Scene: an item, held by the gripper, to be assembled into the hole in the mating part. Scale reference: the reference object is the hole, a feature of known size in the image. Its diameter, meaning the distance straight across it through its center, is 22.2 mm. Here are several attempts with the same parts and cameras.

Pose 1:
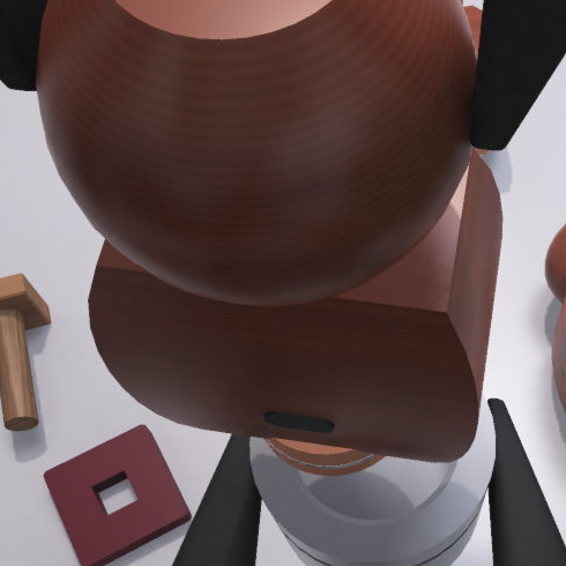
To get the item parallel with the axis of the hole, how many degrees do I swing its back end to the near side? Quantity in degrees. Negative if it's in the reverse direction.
0
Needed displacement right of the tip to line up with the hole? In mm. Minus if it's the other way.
4
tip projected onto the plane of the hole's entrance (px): (341, 436)

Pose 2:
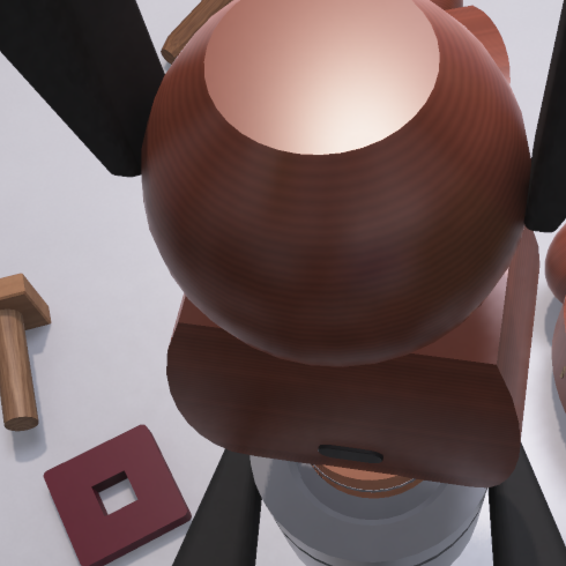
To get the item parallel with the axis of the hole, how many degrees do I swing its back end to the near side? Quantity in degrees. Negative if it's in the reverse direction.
0
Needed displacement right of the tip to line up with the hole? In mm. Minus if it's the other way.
0
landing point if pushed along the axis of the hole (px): (376, 440)

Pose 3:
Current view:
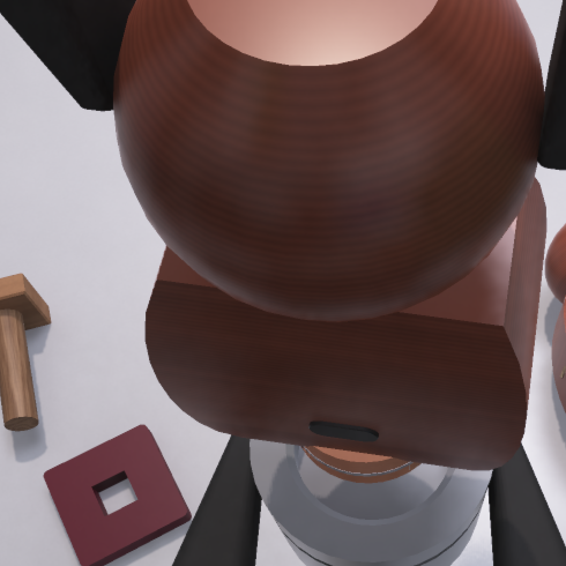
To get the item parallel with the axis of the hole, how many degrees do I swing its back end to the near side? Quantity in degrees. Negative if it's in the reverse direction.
0
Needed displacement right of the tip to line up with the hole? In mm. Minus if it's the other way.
0
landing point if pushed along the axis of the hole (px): (372, 440)
